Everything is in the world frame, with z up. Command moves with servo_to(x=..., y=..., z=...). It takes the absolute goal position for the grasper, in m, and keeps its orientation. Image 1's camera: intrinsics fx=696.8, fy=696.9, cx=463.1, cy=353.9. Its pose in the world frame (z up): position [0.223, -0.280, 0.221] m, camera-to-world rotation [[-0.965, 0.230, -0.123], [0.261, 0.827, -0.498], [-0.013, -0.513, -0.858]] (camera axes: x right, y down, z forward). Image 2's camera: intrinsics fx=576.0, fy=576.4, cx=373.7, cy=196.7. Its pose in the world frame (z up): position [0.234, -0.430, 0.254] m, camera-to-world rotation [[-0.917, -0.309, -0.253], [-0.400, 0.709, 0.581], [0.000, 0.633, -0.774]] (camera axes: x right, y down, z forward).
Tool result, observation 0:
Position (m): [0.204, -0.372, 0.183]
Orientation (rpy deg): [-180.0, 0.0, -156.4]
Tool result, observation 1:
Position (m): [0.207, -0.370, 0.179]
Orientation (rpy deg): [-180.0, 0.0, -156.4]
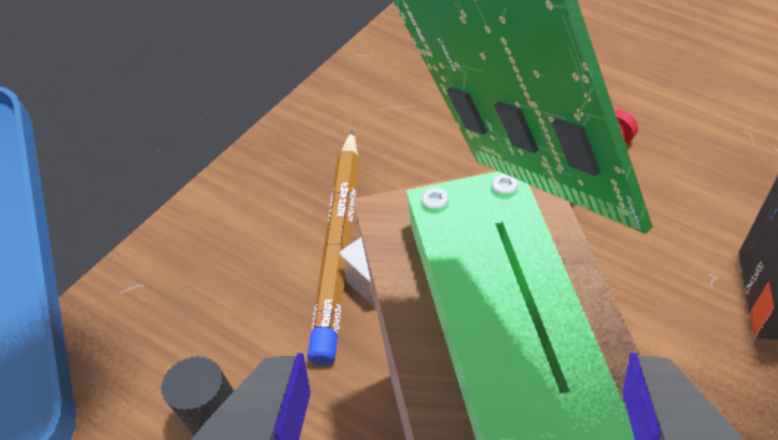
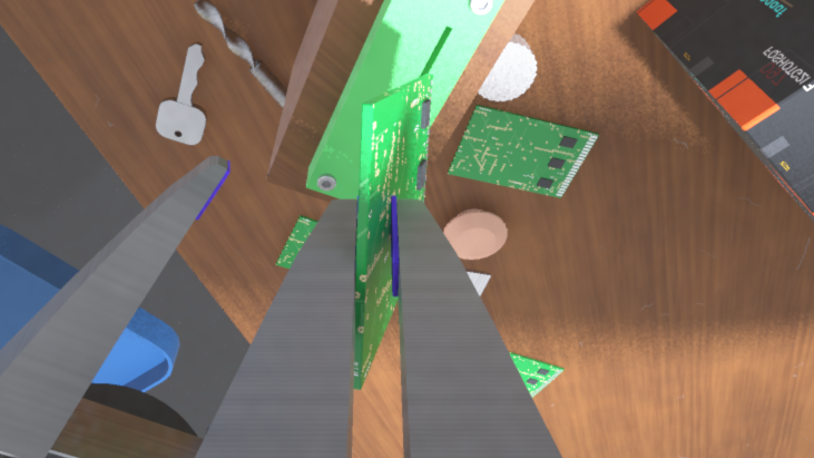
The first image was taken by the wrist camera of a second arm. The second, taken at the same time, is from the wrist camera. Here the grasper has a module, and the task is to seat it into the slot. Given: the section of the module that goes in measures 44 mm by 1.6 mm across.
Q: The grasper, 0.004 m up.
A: servo_to(x=0.207, y=-0.370, z=0.183)
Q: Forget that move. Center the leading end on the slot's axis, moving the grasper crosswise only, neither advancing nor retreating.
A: servo_to(x=0.208, y=-0.371, z=0.179)
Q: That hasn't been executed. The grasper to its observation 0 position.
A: servo_to(x=0.204, y=-0.372, z=0.183)
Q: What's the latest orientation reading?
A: [-180.0, 0.0, -156.4]
